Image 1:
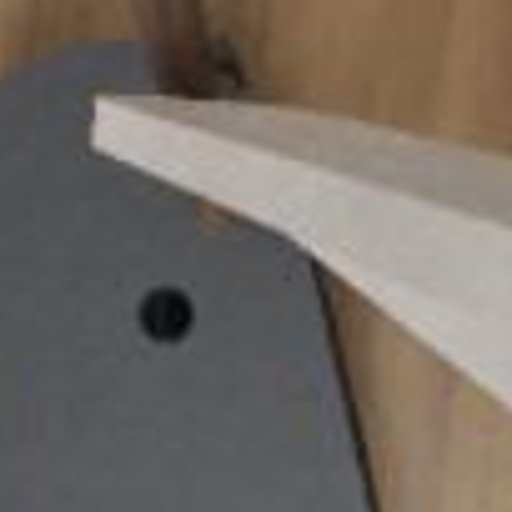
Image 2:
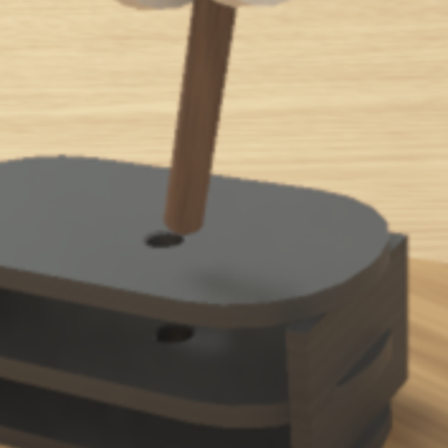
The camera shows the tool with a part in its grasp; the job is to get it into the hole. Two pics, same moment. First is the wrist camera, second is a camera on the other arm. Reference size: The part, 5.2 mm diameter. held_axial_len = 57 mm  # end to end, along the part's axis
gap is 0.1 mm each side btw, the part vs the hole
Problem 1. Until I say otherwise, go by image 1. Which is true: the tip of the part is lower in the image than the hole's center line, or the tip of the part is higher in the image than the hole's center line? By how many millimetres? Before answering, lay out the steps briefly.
Leading end at [219, 212], hole at [166, 314]
Gap along the axis ≈ 6.7 mm
Pushed straight in, it lands at [226, 215]
Its miss has a component of 97.8 px up in the image
Scale that way ≈ 9.65 px/mm
Offset = 97.8 / 9.65 = 10.1 mm
Answer: higher, 10.1 mm
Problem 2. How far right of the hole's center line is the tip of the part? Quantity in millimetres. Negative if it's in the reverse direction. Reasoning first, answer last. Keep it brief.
Leading end at [219, 212], hole at [166, 314]
Gap along the axis ≈ 6.7 mm
Pushed straight in, it lands at [226, 215]
Its miss has a component of 61.3 px right
Scale that way ≈ 9.53 px/mm
Offset = 61.3 / 9.53 = 6.4 mm
Answer: 6.4
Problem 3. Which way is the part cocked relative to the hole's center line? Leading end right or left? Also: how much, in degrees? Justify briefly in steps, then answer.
Leading end at [219, 212]
30 mm back along its center line: [189, 90]
If it were straight, that would be at [181, 191]
The difference has a component of 7.2 px right
At about 11.76 px/mm, that's 7.2 / 11.76 = 0.6 mm
Its rear end leans asin(0.6 / 30) = 1° that way, so its leading end points left
Answer: left, 1 deg
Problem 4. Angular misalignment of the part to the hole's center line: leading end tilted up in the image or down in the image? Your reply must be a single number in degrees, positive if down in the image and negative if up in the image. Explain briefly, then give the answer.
Leading end at [219, 212]
30 mm back along its center line: [189, 90]
If it were straight, that would be at [181, 191]
The difference has a component of 102.7 px up in the image
At about 11.79 px/mm, that's 102.7 / 11.79 = 8.7 mm
Its rear end leans asin(8.7 / 30) = 17° that way, so its leading end points down in the image
Answer: 17
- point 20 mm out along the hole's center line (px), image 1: [136, 314]
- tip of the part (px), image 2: [182, 226]
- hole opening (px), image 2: [164, 238]
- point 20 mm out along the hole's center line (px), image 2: [151, 100]
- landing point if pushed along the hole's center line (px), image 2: [186, 272]
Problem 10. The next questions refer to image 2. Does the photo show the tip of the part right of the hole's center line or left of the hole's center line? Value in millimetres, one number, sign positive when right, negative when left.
2.5
